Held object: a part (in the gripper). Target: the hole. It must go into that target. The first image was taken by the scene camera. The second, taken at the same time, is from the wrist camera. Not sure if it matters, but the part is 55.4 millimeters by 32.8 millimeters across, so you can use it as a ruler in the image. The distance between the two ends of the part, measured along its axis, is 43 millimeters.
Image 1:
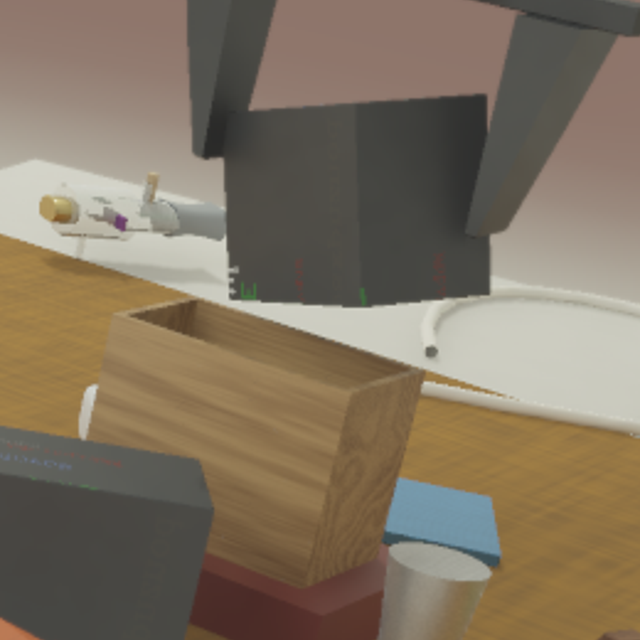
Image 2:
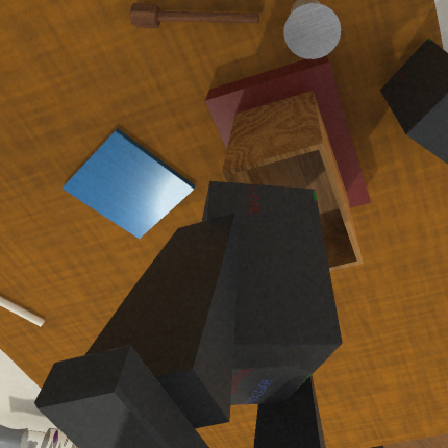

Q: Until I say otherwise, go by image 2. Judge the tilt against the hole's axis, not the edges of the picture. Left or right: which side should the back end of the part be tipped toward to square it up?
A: Left
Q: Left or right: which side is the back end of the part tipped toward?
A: Right
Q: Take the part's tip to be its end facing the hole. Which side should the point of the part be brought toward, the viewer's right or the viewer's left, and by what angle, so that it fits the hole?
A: The viewer's right, 5°
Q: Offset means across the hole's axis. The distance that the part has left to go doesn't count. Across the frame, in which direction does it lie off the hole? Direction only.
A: left
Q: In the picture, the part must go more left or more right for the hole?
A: More right
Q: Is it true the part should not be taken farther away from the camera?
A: No
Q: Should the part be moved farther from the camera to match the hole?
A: Yes
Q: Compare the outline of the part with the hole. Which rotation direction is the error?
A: Clockwise
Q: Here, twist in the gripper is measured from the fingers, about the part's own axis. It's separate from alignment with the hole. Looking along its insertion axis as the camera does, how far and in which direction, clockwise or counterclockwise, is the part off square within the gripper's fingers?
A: It's 32° clockwise off square in the fingers.
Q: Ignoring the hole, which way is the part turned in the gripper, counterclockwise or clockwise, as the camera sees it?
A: It's turned clockwise in the gripper.
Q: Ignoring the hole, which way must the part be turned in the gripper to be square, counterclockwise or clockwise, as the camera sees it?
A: It must be turned counterclockwise in the gripper.
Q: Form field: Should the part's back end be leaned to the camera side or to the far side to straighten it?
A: The back end should be leaned 17° to the camera side.
